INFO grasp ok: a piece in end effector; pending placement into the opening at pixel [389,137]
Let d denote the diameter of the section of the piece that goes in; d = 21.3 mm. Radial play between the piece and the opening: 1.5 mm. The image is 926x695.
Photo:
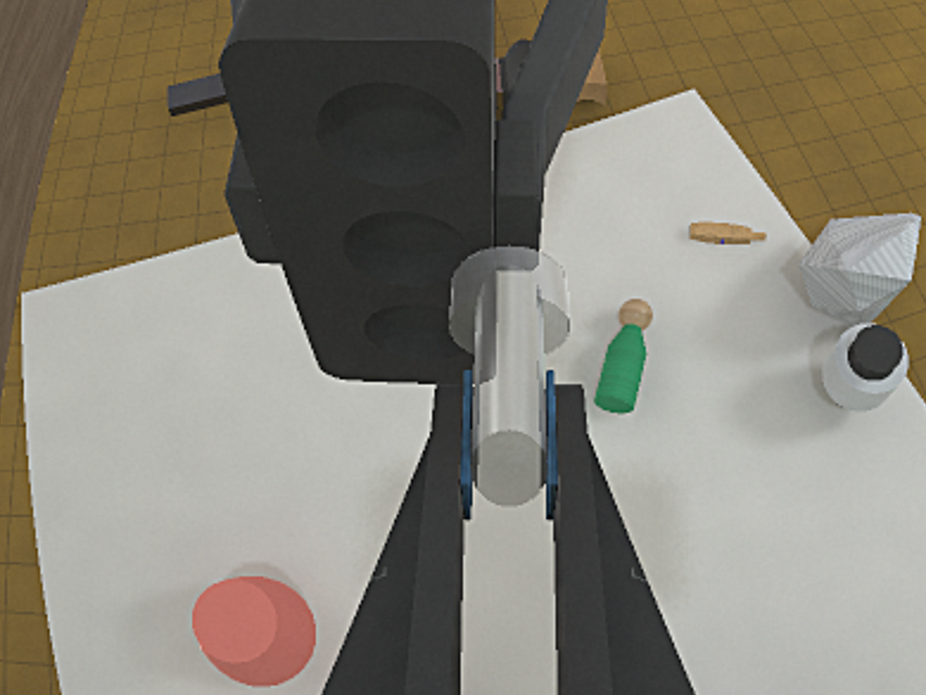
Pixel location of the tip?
[509, 281]
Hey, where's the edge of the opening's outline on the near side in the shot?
[388, 82]
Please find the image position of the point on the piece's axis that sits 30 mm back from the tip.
[509, 422]
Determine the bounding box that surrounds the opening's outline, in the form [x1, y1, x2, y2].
[315, 82, 463, 186]
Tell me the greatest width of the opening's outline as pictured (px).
149 px
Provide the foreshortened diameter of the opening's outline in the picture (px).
102 px
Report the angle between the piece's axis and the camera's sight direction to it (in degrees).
51°
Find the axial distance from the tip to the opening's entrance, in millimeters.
6 mm
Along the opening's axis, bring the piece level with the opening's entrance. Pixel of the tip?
[509, 257]
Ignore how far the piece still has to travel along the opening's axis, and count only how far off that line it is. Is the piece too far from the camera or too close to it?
Too far from the camera, by 31 mm.
